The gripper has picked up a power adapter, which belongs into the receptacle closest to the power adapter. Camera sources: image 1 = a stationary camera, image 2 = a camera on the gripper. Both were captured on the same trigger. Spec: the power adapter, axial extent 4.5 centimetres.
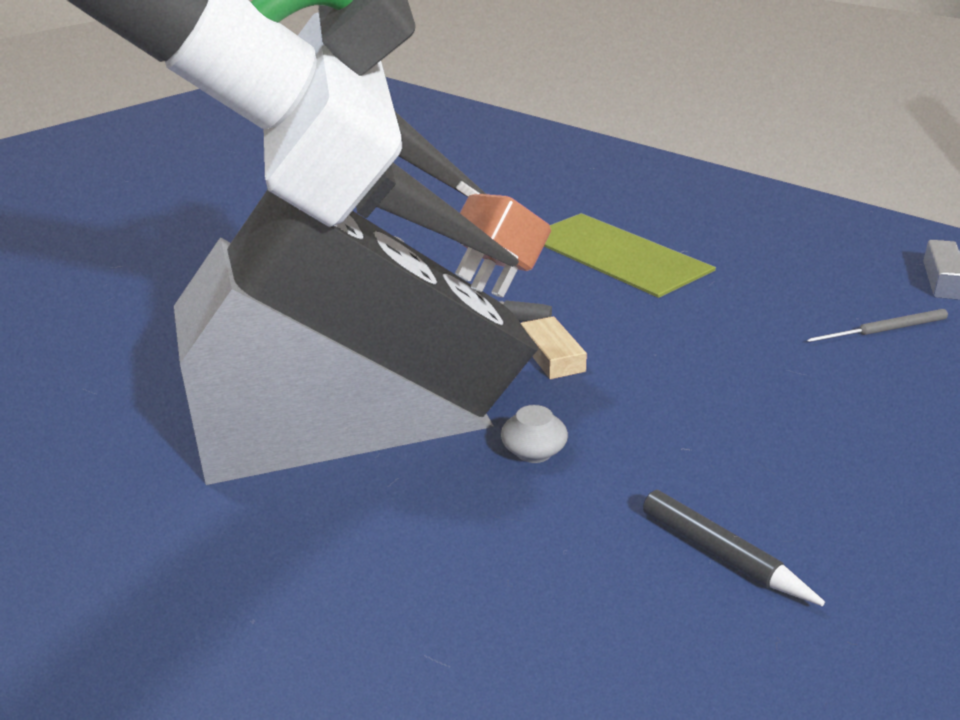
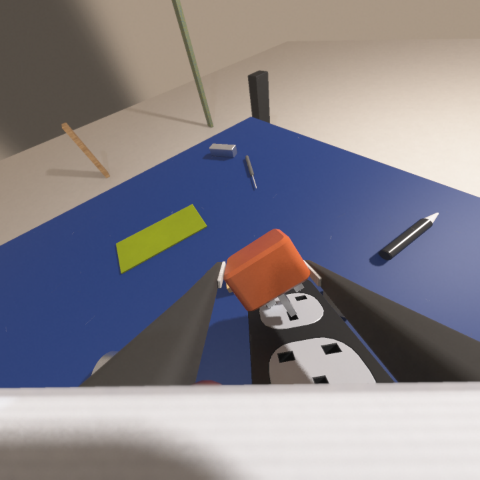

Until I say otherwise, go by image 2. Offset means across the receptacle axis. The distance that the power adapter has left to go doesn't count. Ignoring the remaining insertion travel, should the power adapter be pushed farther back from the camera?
Yes.
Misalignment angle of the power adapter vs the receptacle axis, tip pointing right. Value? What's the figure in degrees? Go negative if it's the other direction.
+21
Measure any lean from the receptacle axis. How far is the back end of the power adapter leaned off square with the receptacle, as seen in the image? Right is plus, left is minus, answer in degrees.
-21°
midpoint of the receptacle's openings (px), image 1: (473, 298)
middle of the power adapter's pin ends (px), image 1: (472, 284)
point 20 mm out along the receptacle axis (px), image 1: (496, 268)
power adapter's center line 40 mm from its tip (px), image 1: (507, 217)
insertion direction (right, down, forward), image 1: [-0.60, 0.76, 0.24]
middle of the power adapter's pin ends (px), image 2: (289, 304)
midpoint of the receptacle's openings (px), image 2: (289, 308)
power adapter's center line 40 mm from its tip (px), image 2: (256, 255)
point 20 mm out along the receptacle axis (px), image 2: (284, 281)
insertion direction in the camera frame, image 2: [0.22, 0.95, 0.21]
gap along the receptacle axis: 6 mm
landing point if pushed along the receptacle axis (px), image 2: (291, 313)
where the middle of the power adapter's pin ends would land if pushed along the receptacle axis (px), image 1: (465, 293)
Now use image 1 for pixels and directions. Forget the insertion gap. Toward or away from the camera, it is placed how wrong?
Too much toward the camera
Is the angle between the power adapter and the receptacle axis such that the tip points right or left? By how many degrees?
right, 10°
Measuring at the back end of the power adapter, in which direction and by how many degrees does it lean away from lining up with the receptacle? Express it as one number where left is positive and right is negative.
+10°
